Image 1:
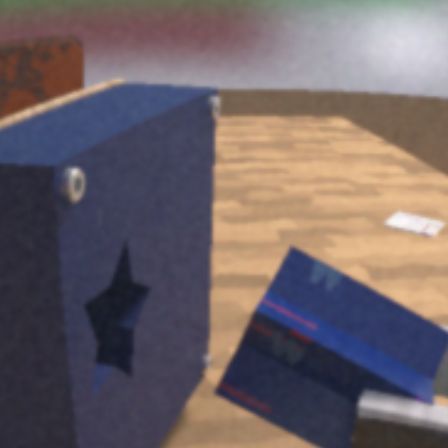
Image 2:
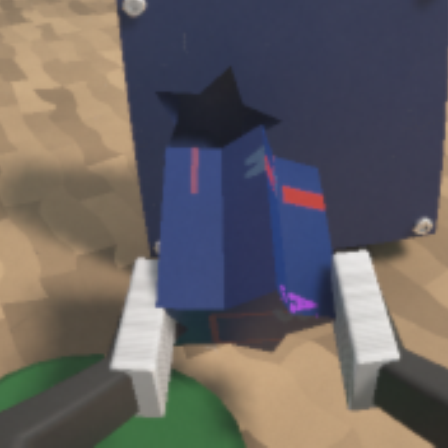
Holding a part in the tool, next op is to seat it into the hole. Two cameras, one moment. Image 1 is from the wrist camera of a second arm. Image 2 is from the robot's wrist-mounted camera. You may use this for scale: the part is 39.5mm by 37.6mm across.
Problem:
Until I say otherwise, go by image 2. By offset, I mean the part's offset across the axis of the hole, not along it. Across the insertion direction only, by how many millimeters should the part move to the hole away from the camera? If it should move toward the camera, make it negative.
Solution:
+2.6 mm
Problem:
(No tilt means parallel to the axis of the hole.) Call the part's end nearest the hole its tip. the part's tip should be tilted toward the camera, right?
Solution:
no
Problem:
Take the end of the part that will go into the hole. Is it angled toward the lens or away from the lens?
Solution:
Toward the lens
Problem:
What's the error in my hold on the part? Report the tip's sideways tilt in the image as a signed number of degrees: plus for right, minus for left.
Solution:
-3°
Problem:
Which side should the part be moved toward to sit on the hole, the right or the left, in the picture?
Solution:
left
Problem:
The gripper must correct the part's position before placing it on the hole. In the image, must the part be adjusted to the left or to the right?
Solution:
To the left
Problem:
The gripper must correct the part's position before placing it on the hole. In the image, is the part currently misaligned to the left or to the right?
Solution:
To the right
